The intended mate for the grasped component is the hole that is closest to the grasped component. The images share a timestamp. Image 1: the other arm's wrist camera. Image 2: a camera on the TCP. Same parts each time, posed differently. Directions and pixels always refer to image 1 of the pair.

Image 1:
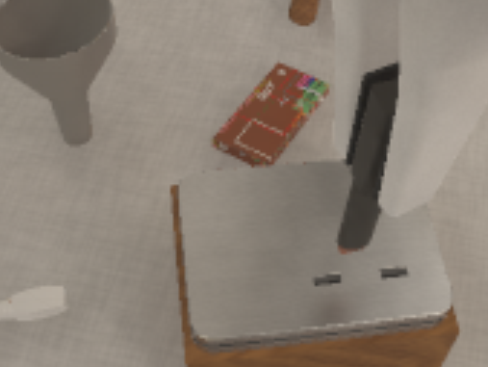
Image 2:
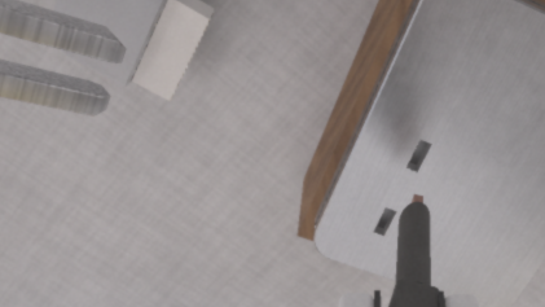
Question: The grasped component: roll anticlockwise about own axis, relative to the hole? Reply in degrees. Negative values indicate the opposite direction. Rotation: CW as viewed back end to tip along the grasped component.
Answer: 10

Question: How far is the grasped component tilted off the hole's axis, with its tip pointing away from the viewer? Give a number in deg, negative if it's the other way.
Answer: 4

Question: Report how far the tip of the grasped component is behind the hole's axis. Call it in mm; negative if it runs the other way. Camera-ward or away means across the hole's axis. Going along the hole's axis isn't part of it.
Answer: 1.9

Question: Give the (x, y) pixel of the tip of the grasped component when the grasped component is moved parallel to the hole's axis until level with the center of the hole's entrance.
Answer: (344, 276)

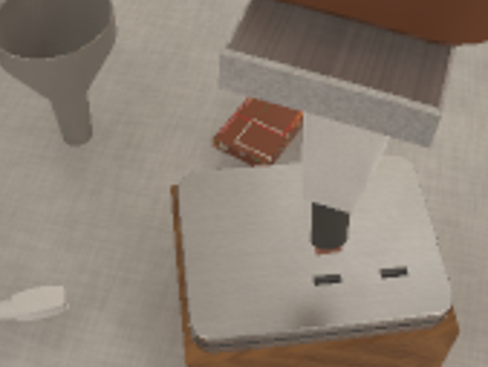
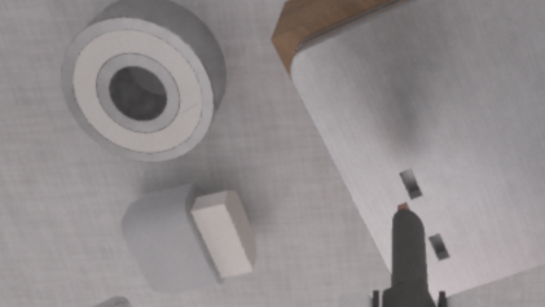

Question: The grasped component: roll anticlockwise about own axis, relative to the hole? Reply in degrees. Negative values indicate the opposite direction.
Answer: 1

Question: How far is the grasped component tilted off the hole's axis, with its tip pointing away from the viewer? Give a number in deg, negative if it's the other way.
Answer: 1

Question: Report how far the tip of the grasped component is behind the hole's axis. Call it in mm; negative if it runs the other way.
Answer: -1.1

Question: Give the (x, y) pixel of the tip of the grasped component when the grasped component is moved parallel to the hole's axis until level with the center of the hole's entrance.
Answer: (322, 281)

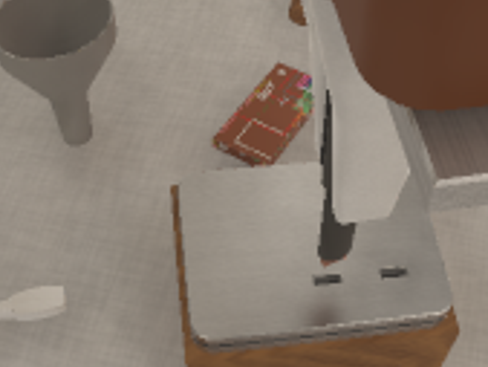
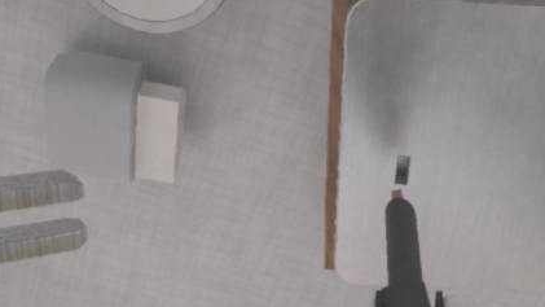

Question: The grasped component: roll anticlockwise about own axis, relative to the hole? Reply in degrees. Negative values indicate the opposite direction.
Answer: 18

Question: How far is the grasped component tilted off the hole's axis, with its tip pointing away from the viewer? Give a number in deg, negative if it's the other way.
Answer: 3

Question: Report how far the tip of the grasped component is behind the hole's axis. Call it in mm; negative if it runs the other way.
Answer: -1.5

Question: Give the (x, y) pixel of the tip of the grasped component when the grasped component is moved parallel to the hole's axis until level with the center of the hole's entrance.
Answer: (328, 284)

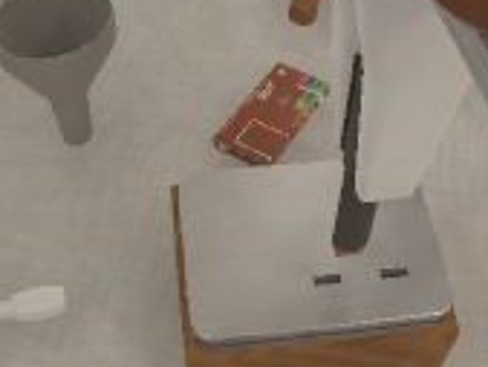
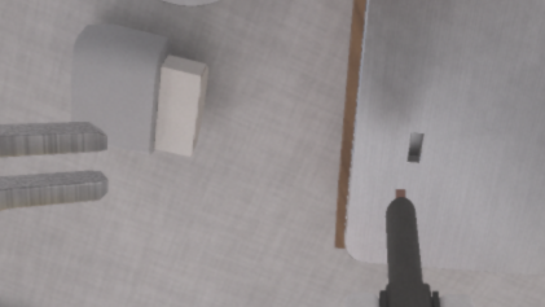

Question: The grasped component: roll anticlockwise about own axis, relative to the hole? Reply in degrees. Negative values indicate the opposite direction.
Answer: 4

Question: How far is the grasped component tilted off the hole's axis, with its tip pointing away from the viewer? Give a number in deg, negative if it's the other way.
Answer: 0

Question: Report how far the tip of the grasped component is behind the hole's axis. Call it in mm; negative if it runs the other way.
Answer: -3.1

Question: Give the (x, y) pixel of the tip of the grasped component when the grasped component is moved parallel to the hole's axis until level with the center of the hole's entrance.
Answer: (338, 291)

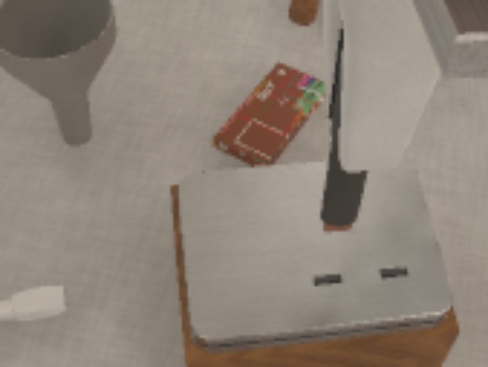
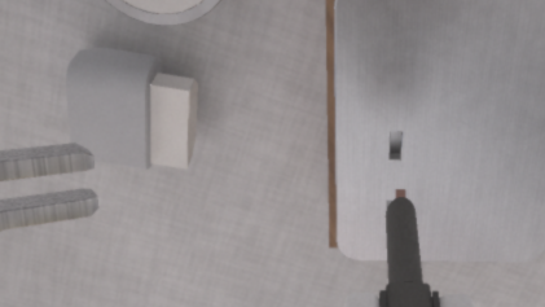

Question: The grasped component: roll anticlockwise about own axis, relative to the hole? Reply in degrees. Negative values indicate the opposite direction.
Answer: 0

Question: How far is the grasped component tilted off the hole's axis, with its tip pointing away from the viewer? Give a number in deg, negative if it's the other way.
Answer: 0

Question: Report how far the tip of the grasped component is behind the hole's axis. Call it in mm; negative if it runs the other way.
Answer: 0.0

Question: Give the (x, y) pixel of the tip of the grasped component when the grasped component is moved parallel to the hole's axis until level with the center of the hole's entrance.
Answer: (327, 279)

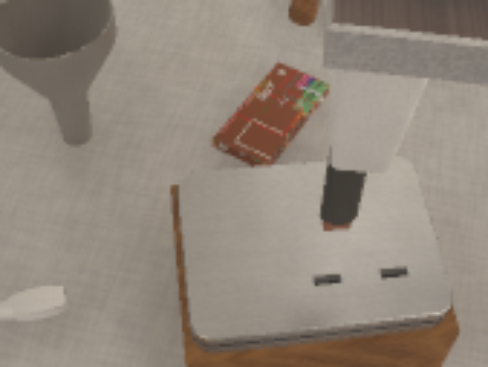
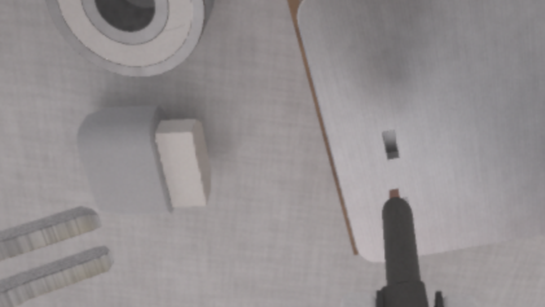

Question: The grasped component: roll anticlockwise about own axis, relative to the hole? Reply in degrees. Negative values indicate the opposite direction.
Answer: 0

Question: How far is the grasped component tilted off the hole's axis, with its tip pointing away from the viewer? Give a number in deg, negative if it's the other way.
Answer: 0

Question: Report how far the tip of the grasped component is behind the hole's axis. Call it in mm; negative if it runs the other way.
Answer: 0.0

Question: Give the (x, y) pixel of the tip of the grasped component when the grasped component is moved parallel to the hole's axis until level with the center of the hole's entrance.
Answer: (326, 279)
